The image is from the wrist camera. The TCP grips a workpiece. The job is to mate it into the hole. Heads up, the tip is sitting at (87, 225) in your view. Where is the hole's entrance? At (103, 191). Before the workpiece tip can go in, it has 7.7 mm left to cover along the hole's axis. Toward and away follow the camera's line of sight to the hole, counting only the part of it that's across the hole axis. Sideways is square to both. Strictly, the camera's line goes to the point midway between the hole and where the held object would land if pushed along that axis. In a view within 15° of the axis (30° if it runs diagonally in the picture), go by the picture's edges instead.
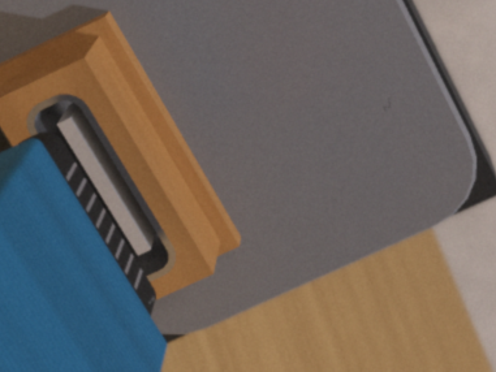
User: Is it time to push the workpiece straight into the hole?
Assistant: Yes. It's lined up and straight, so guide it straight in.
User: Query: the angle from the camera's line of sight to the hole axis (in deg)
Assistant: 33°
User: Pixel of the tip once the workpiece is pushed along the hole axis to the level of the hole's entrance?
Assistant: (103, 191)
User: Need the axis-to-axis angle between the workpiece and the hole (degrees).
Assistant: 0°
